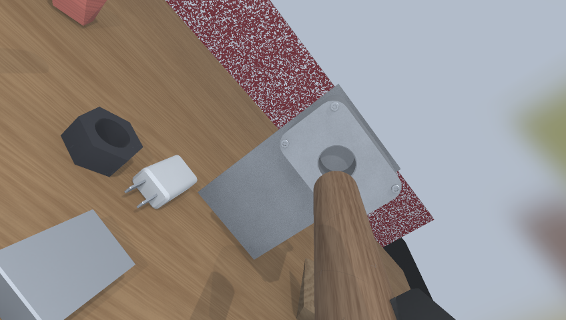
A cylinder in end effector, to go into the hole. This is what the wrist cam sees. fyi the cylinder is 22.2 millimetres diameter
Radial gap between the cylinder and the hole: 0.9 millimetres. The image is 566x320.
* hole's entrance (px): (336, 164)
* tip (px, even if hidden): (335, 189)
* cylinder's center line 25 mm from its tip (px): (339, 214)
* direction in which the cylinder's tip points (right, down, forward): [0.09, -0.34, 0.94]
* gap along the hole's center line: 44.4 mm
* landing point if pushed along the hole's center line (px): (336, 164)

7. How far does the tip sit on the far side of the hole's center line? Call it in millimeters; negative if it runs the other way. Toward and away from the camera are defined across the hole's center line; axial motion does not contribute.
0.0

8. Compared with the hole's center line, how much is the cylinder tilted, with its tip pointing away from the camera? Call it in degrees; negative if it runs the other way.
-4

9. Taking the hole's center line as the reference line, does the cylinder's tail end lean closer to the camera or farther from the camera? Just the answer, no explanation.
farther
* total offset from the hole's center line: 0.3 mm
